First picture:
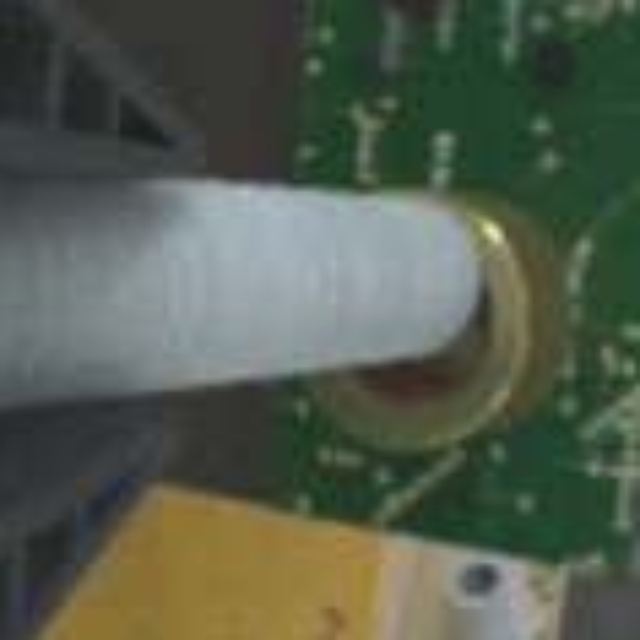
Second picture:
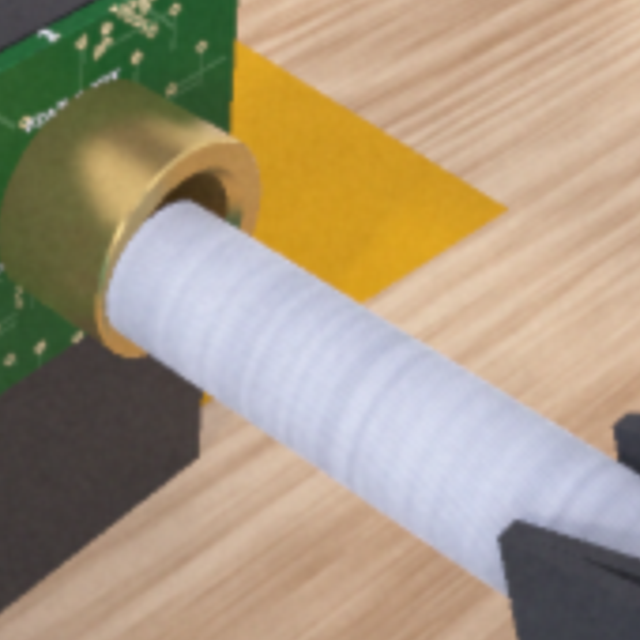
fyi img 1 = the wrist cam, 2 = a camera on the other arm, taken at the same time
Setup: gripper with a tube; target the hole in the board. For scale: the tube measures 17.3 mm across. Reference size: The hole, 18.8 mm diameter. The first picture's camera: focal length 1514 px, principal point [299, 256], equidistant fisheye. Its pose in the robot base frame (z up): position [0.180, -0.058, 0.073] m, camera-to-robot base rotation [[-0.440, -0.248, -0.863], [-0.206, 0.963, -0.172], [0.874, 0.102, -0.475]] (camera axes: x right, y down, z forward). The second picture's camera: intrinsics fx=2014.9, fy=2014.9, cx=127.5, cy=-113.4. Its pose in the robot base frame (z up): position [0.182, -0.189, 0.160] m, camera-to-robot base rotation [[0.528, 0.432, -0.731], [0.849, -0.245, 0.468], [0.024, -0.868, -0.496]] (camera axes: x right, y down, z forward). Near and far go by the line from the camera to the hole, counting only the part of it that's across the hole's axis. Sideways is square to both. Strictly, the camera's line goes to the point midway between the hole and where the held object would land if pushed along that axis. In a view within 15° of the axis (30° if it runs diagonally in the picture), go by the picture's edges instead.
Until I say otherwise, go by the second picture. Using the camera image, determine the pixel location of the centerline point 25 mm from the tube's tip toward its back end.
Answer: [325, 376]
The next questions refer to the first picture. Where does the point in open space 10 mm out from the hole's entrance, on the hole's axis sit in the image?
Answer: [363, 322]
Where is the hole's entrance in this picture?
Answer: [403, 318]
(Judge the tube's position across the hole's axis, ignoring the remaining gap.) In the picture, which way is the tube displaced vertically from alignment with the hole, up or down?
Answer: Up
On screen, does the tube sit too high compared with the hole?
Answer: Yes
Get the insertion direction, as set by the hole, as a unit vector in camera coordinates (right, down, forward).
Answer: [0.48, 0.00, 0.88]
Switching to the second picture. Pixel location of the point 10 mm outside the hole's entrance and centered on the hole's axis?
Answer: [247, 290]
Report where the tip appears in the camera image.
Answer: [158, 268]
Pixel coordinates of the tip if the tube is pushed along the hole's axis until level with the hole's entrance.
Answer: [157, 267]
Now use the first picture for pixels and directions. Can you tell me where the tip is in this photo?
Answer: [405, 278]
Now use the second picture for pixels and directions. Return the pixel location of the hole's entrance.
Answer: [183, 249]
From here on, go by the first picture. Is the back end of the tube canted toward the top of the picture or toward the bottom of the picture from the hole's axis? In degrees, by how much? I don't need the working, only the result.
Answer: 0 deg
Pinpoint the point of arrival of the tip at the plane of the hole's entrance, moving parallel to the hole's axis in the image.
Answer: [406, 278]
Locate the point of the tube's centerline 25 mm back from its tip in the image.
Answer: [296, 280]
